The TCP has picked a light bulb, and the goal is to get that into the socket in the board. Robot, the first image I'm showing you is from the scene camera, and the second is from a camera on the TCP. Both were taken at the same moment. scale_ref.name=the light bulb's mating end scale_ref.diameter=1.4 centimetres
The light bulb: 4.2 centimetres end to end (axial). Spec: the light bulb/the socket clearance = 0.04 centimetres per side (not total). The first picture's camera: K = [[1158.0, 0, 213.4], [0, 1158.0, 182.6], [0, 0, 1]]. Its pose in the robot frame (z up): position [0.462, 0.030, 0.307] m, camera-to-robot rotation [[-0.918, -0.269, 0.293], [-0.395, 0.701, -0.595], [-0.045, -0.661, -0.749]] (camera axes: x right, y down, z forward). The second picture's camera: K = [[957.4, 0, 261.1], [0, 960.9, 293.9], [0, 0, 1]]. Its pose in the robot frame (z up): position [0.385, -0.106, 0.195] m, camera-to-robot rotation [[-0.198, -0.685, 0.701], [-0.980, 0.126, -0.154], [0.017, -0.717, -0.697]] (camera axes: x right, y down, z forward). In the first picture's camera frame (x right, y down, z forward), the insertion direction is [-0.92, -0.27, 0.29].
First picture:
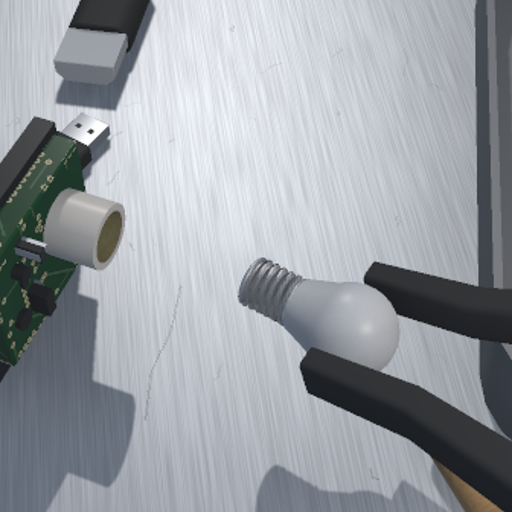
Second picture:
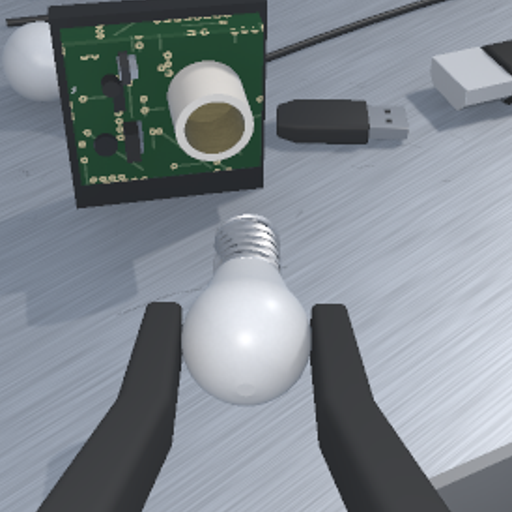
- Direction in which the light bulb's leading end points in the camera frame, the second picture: [0.00, -0.70, 0.72]
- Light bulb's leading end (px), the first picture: (251, 280)
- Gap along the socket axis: 42 mm
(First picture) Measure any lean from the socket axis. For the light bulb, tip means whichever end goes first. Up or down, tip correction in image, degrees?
Down 9°
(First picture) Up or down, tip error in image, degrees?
Up 9°
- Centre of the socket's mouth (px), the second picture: (214, 128)
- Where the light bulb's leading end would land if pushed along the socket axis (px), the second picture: (215, 125)
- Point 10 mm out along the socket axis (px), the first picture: (142, 247)
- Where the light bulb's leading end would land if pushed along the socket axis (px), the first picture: (109, 235)
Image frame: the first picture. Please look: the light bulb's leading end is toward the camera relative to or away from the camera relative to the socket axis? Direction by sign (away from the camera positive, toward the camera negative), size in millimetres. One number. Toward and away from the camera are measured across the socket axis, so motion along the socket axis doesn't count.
-1
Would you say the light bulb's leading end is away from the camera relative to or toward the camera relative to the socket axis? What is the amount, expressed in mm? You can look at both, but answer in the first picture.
Toward, 1 mm
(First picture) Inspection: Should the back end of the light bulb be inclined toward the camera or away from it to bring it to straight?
The back end should be inclined 6° away from the camera.
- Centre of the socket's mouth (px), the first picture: (109, 236)
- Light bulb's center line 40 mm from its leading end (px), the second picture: (246, 382)
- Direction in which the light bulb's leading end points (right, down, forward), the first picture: [-0.82, -0.40, 0.40]
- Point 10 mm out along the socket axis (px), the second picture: (221, 152)
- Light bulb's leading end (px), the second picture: (247, 237)
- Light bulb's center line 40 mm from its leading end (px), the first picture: (387, 350)
